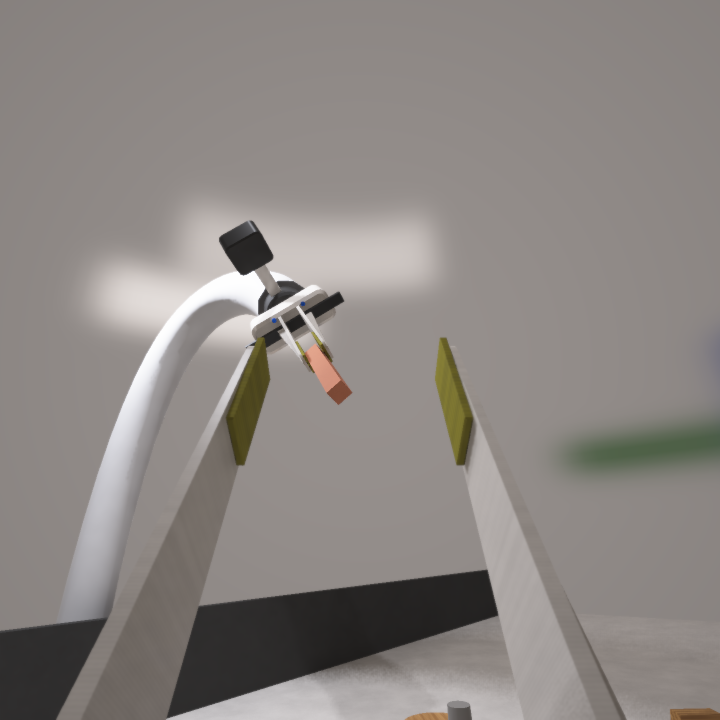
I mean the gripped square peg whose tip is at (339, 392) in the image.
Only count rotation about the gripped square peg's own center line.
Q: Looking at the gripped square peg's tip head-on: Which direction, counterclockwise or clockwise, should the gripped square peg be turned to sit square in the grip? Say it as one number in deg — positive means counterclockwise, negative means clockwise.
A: -11
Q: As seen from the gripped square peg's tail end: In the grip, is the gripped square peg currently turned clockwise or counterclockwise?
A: Clockwise
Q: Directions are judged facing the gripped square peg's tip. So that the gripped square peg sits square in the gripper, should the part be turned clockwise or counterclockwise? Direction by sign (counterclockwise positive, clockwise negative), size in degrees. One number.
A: -11
